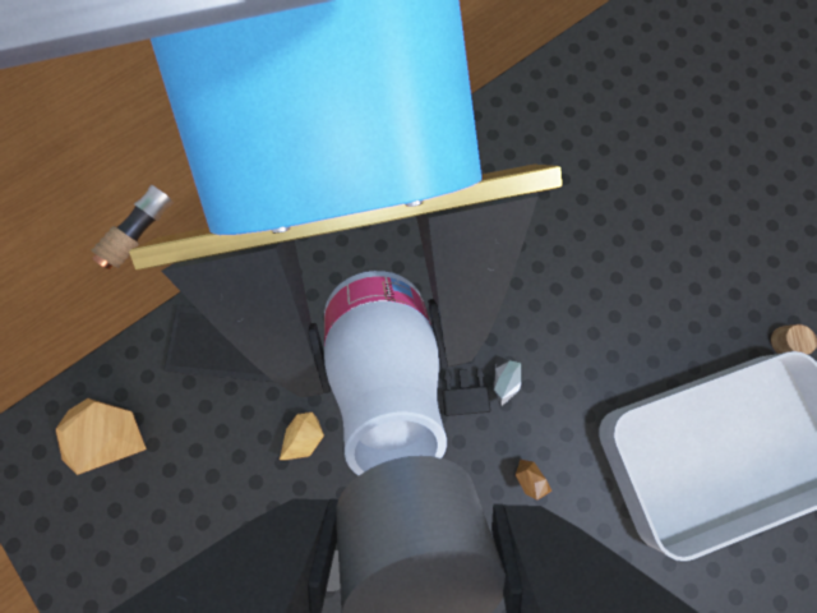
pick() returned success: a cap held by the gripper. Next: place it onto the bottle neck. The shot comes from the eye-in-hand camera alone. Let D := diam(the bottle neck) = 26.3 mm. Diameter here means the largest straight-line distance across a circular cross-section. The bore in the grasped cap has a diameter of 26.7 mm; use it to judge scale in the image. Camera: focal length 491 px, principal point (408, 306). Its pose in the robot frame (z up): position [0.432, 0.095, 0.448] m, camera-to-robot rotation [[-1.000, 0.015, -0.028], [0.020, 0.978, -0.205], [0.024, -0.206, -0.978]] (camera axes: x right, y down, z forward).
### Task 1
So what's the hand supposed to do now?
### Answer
Tilt the cap's tail end 2° to the left, pivoting on its leading end. Move the cap 5.6 mm away from the viewer. Then push it straight on.
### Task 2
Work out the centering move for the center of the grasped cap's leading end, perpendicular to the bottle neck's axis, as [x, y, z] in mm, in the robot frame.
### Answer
[-0.3, 4.0, -3.9]
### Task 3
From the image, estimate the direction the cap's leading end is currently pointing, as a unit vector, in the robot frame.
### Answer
[0.14, -0.67, -0.72]
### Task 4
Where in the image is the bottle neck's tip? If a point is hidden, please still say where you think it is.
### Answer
(396, 451)
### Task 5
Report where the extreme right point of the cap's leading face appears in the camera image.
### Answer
(473, 489)
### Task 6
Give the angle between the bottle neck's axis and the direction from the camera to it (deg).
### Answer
49°
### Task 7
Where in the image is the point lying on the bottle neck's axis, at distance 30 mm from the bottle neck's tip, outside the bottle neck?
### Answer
(414, 564)
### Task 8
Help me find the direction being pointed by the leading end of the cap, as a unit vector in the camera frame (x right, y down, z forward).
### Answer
[-0.18, -0.51, 0.84]
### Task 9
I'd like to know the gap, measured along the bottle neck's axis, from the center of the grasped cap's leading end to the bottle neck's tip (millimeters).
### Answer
19.8 mm
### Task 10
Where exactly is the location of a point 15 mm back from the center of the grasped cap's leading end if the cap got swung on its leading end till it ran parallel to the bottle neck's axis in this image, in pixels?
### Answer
(417, 572)
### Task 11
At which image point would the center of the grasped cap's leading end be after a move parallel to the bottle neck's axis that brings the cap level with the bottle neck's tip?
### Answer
(395, 435)
